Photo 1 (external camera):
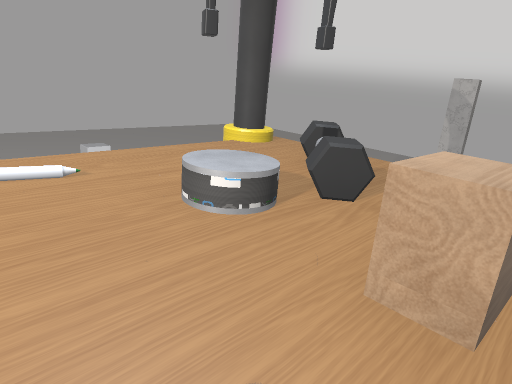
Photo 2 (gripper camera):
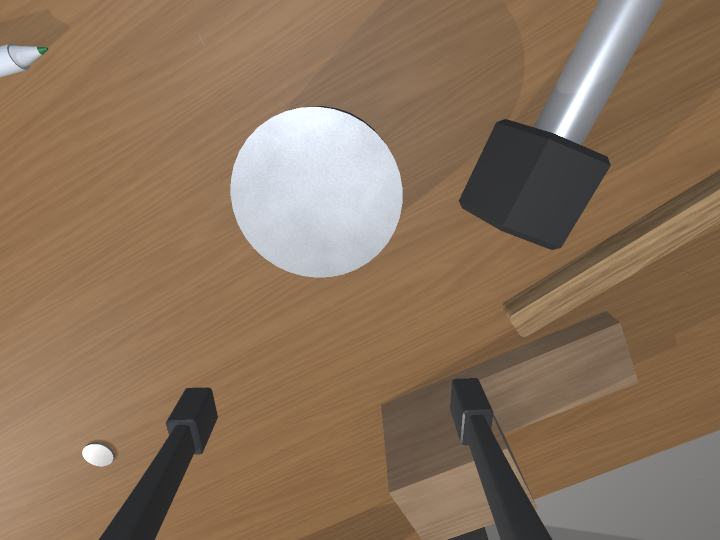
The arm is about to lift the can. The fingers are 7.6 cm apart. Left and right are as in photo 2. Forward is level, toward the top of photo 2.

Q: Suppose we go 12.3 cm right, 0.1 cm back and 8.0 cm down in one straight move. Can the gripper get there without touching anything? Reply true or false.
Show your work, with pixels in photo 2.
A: Path of the gripper's tip: (333, 398) to (579, 291)
Height above the table: 12.8 cm to 4.8 cm
Nothing is in the way.
Answer: true
